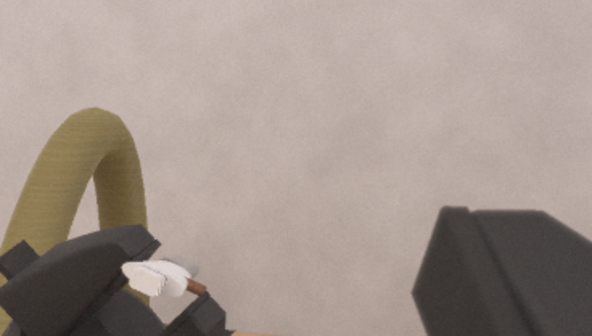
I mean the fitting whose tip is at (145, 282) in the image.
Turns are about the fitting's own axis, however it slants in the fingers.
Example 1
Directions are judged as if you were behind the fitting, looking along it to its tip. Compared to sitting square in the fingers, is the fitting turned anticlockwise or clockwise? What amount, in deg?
23 degrees clockwise

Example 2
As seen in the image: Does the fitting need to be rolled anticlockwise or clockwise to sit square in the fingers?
clockwise

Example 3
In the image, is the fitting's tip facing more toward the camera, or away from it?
toward
